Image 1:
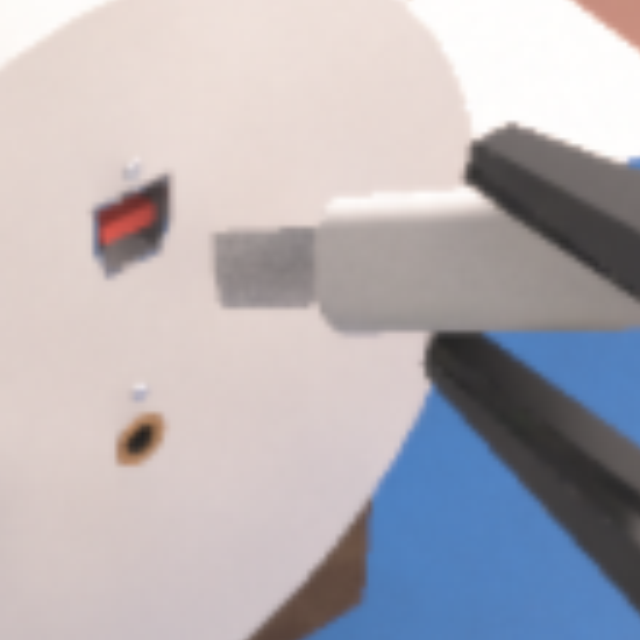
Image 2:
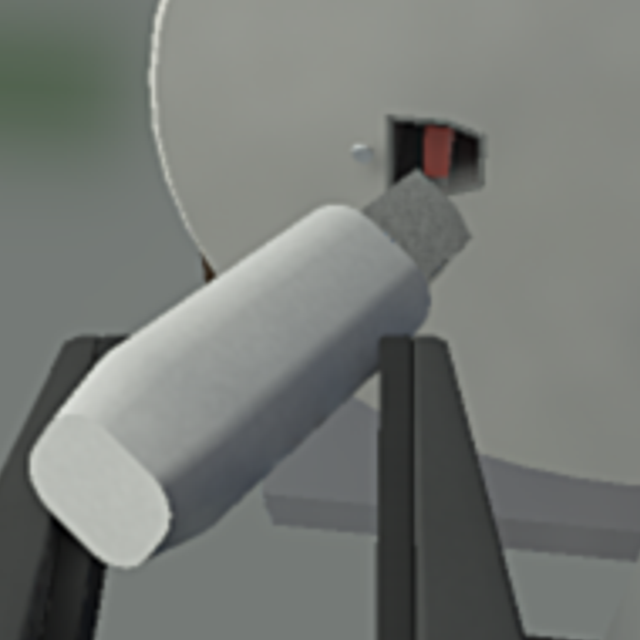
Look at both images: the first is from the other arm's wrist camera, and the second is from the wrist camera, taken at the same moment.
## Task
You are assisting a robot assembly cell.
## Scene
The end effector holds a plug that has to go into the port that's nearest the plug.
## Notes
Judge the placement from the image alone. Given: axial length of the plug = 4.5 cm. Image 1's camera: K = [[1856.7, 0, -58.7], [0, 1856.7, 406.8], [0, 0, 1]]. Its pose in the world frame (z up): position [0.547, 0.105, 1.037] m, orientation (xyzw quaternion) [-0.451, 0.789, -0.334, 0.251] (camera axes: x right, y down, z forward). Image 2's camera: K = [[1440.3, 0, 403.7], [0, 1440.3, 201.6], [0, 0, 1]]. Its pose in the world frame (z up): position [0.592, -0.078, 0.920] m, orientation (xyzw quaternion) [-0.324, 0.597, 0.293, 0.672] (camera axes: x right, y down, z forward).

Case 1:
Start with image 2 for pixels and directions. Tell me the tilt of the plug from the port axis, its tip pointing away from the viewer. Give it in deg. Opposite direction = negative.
+20

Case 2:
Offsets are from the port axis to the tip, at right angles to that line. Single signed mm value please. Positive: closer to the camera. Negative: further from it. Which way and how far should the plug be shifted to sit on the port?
-3.1

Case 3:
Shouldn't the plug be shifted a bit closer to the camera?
No

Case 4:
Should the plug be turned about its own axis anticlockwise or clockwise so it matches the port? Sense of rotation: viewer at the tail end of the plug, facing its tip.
anticlockwise

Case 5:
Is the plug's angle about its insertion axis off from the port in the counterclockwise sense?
No.

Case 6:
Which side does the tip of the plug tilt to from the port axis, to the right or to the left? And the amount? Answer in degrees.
right, 23°

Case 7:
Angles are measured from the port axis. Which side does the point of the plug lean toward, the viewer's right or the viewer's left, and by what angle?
The viewer's right, 23°
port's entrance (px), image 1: (133, 227)
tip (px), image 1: (235, 270)
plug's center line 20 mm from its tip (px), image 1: (424, 263)
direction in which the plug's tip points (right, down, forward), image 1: [-0.74, -0.02, 0.67]
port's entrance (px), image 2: (435, 158)
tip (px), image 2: (425, 227)
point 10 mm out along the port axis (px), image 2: (424, 236)
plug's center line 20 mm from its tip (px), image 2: (307, 322)
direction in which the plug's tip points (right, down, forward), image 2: [0.45, -0.34, 0.82]
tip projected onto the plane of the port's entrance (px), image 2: (438, 133)
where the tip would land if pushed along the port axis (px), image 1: (157, 217)

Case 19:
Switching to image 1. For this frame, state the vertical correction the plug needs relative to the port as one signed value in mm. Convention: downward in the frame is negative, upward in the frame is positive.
-2.3 mm

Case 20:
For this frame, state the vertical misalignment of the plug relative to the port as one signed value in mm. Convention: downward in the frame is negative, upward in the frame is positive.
+2.3 mm
